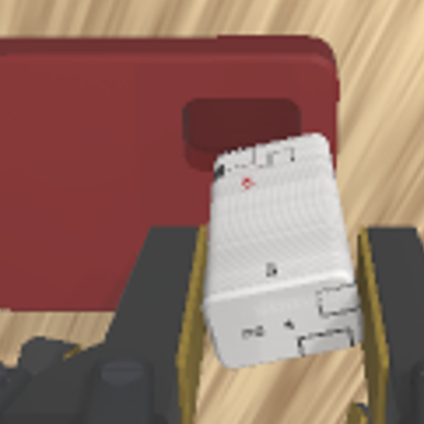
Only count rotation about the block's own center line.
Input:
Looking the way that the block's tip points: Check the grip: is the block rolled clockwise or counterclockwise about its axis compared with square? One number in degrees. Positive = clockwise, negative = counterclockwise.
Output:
-12
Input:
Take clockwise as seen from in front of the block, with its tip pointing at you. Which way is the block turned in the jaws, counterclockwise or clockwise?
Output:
clockwise
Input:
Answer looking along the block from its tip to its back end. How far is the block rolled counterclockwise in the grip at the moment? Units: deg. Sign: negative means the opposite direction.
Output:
-12
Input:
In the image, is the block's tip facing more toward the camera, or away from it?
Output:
away
